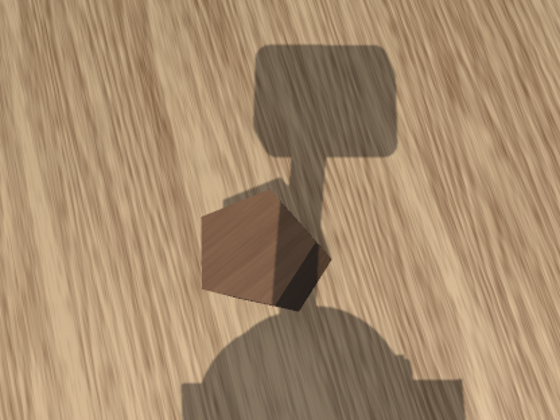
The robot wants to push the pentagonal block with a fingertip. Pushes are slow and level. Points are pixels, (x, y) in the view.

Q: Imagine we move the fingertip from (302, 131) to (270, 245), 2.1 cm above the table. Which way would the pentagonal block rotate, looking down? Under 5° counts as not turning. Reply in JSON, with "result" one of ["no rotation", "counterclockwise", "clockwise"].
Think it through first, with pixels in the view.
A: In the view, it goes mostly down.
The center of mass is at (267, 256).
The push's line passes through the center of mass.
Pushing down, through the center of mass, slides it with almost no turn.
Answer: {"result": "no rotation"}
